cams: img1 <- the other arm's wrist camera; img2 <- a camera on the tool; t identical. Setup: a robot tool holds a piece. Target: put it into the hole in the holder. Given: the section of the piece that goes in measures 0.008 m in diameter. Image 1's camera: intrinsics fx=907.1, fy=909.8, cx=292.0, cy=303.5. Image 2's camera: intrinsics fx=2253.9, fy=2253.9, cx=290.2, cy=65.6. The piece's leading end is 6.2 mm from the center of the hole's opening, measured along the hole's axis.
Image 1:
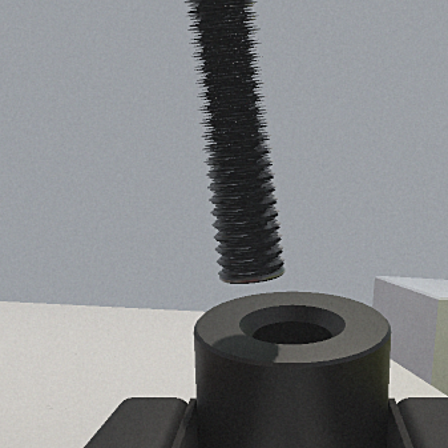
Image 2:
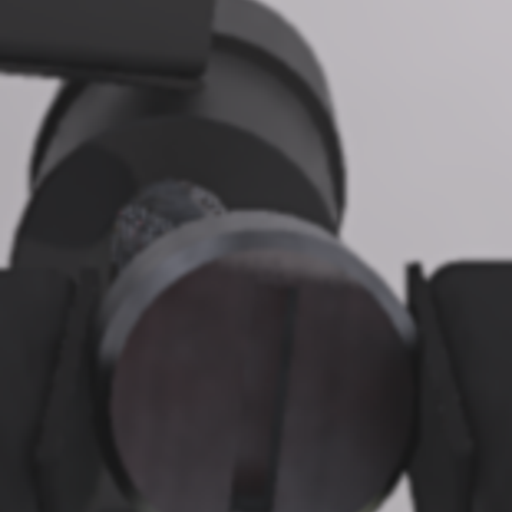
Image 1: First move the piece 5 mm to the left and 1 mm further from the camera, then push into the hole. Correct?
No. That move goes the wrong way. Tilt the piece's tail end 6° to the right and 6° nearer to the camera, pivoting on its tip. Shift the piece 5 mm to the right and 1 mm further from the camera. Then guide it straight in.

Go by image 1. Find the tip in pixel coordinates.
(252, 276)

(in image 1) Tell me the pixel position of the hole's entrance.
(292, 323)

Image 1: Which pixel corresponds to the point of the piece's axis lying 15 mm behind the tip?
(237, 145)

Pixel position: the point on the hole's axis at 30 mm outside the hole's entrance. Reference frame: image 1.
(292, 63)

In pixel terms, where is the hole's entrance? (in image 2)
(176, 282)

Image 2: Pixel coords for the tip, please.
(170, 238)

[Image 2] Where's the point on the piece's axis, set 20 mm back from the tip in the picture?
(199, 289)

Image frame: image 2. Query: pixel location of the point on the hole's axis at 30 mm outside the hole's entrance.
(161, 419)

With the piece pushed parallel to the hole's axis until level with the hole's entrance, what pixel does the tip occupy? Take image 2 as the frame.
(173, 216)

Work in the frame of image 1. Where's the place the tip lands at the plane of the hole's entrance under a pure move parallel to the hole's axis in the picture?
(253, 326)

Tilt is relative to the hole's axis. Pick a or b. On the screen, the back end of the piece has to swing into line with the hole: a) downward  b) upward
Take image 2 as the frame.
a

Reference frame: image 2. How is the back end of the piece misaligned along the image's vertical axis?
Tilted up
